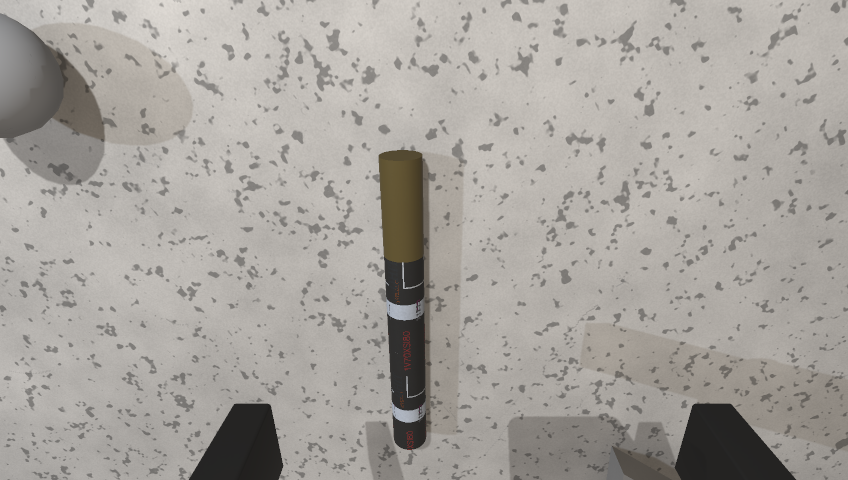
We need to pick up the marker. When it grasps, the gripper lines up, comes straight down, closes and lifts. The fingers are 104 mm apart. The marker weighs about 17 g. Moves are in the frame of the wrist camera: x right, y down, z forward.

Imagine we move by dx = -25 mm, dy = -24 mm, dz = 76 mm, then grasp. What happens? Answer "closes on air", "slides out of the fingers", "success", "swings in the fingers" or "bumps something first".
success

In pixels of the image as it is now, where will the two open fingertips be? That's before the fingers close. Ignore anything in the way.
(275, 304) and (522, 302)

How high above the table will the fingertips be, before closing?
9 mm

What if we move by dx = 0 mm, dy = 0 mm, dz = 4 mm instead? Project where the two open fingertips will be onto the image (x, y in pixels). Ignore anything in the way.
(282, 430) and (674, 431)

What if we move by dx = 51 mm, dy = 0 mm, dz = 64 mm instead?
(456, 368) and (720, 367)
